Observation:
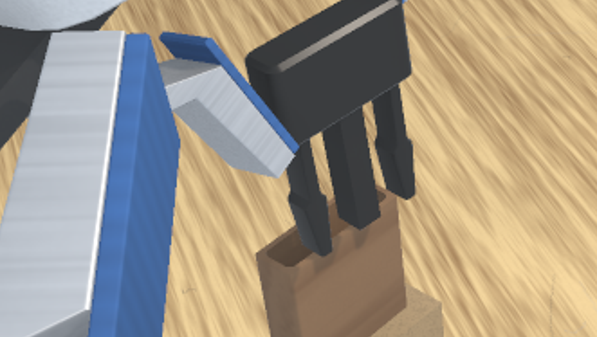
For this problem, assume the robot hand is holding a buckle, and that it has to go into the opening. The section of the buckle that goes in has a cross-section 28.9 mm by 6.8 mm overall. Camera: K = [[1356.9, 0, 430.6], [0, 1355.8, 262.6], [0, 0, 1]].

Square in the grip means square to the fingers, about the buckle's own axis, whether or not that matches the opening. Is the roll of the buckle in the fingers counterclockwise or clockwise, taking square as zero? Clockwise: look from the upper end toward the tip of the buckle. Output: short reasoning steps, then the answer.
Across its tip, its midline runs from (312, 251) to (405, 188)
Square in the fingers, that would run from (320, 255) to (397, 184)
So it's rolled about 10° clockwise
So: clockwise

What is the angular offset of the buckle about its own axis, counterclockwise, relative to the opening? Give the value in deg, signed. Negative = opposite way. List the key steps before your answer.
Across its tip, its midline runs from (312, 251) to (405, 188)
Matched to the opening, that would run from (316, 253) to (401, 186)
So it's rolled about 5° clockwise
So: -5

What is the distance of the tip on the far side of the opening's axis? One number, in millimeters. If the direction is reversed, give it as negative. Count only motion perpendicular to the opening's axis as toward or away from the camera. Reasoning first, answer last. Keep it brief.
Tip at (360, 218), opening at (327, 224)
Gap along the axis ≈ 6.2 mm
Pushed straight in, it lands at (362, 241)
Its miss has a component of 21.9 px toward the camera
Scale that way ≈ 2.99 px/mm
Offset = 21.9 / 2.99 = 7.3 mm
So: -7.3

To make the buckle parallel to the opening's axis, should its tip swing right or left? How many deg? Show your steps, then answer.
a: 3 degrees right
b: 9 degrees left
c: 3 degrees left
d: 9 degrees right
Tip at (360, 218)
30 mm back along its center line: (337, 97)
If it were straight, that would be at (345, 96)
The difference has a component of 8.2 px left
At about 5.24 px/mm, that's 8.2 / 5.24 = 1.6 mm
Its upper end leans asin(1.6 / 30) = 3° that way, so its tip points right
So: c

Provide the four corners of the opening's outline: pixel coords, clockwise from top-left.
(262, 253), (361, 182), (389, 195), (290, 269)

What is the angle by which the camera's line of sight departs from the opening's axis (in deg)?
51 degrees

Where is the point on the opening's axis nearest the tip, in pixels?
(324, 201)
